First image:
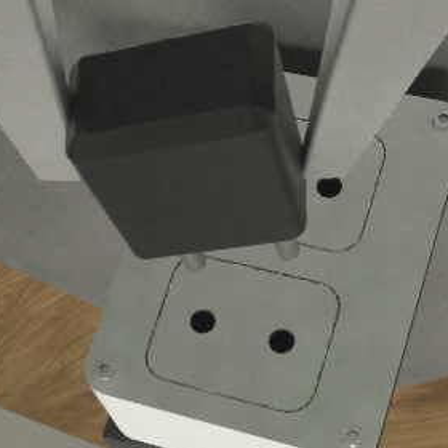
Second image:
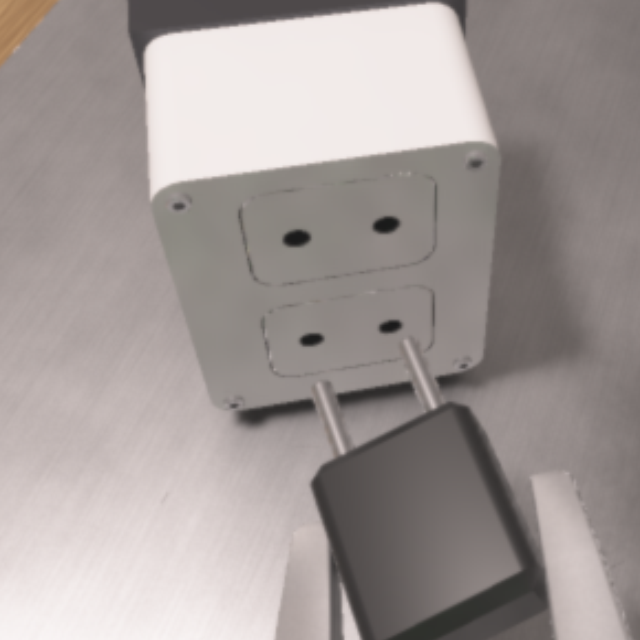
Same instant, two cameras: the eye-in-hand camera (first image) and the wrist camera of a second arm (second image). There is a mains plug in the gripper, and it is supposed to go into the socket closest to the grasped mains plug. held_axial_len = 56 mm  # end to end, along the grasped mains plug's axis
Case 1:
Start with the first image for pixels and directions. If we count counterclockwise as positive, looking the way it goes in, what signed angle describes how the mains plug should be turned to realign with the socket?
-17°
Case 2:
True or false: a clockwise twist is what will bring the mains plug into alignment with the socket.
True
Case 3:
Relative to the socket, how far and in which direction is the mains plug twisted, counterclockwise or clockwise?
It's twisted 17° counterclockwise.
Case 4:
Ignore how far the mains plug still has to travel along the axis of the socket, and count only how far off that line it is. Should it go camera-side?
Yes.
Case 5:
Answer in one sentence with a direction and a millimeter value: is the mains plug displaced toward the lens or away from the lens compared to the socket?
It is displaced 4 mm away from the lens.
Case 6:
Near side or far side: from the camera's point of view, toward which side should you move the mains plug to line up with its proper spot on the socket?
Near side
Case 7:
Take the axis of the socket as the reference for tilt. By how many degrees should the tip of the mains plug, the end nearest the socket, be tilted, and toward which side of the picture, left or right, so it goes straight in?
9° to the left
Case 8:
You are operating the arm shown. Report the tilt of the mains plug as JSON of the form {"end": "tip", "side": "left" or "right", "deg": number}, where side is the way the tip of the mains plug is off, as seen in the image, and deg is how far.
{"end": "tip", "side": "right", "deg": 9}
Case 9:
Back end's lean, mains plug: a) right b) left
b
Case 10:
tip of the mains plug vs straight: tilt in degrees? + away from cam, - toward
-3°
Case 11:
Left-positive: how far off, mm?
-2 mm
